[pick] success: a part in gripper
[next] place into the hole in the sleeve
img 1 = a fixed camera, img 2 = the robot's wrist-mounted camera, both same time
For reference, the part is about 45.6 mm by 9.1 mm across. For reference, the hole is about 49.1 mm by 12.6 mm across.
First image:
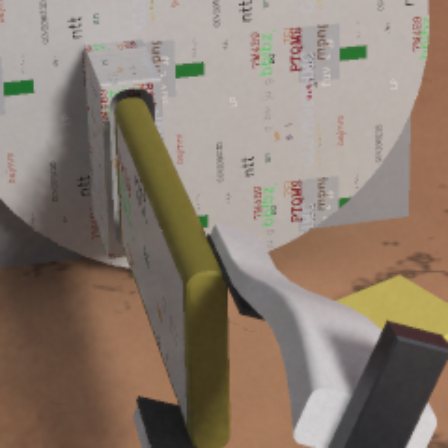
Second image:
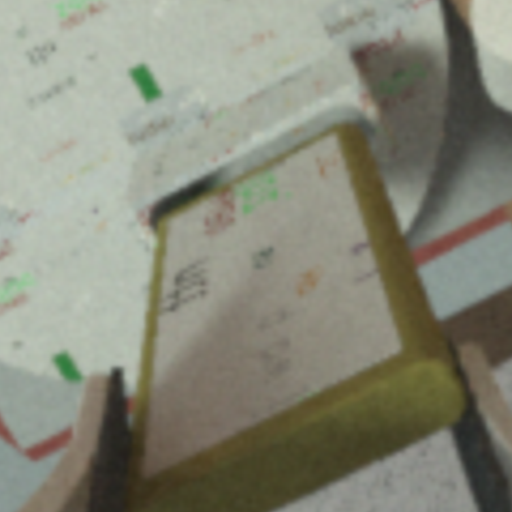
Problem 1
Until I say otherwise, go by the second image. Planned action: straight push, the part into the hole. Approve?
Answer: Yes. It's lined up and straight, so push it straight in.
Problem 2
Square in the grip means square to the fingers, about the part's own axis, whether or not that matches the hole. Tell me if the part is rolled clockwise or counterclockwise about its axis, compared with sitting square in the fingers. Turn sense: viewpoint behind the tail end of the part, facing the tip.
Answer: Counterclockwise
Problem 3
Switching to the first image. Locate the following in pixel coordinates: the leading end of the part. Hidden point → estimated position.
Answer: [133, 173]
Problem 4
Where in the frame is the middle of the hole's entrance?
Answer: [134, 170]
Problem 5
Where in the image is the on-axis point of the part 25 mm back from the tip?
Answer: [149, 213]
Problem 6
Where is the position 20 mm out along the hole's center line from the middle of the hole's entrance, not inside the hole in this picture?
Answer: [147, 201]
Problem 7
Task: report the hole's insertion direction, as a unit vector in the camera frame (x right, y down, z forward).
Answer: [-0.23, -0.32, 0.92]
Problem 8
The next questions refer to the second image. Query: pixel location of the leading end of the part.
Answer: [261, 188]
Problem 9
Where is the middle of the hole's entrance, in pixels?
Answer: [261, 179]
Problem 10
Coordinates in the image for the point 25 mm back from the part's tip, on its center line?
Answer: [266, 235]
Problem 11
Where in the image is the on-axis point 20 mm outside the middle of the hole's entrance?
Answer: [264, 215]
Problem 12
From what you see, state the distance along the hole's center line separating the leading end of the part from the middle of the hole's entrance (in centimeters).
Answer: 0.25
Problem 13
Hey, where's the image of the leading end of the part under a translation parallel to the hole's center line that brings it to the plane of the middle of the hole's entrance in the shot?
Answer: [261, 184]
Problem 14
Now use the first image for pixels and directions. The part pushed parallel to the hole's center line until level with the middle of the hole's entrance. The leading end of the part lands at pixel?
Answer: [131, 169]
